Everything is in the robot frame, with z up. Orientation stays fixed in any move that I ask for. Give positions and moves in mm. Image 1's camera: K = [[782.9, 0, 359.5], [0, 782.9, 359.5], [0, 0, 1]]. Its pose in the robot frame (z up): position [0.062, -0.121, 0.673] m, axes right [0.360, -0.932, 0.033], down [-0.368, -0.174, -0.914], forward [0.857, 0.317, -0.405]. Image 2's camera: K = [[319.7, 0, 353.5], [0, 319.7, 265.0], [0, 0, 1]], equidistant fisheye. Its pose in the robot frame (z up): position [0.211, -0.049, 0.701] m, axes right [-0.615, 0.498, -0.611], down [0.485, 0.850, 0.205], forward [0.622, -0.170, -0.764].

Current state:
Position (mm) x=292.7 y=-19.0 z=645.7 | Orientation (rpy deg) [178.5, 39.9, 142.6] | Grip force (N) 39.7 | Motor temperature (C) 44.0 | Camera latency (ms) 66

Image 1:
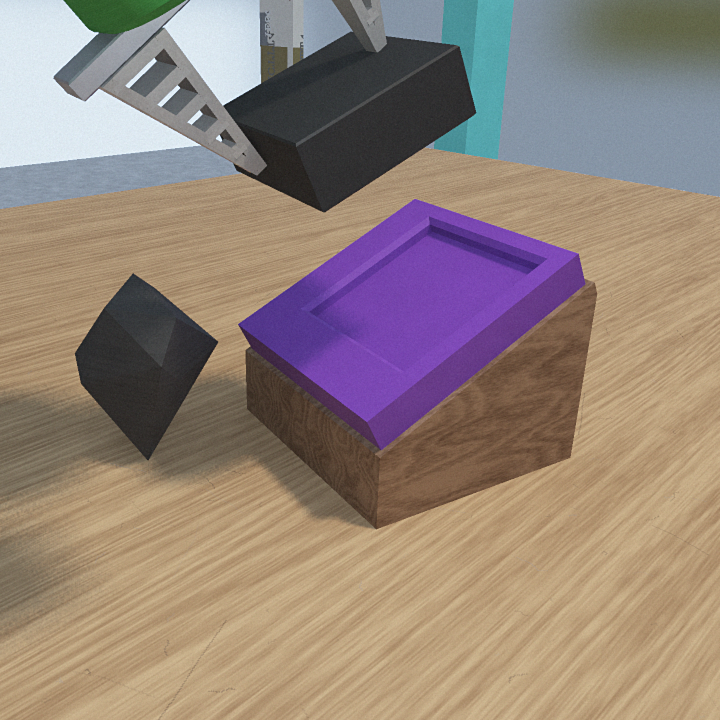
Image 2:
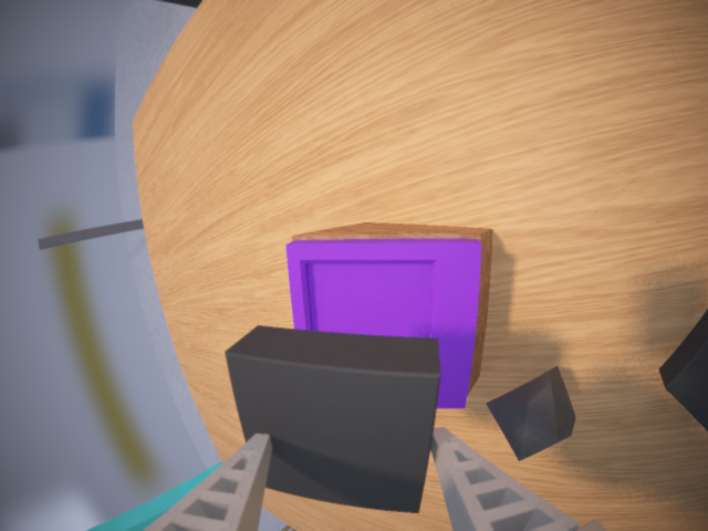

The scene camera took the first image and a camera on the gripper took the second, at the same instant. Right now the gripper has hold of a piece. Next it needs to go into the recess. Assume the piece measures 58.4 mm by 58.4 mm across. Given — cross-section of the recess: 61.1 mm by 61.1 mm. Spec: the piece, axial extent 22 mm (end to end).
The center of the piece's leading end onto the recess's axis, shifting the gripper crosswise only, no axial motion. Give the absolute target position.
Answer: x=288.4 y=-25.3 z=645.8
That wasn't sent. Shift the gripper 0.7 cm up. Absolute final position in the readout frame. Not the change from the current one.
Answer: x=292.7 y=-19.0 z=652.7
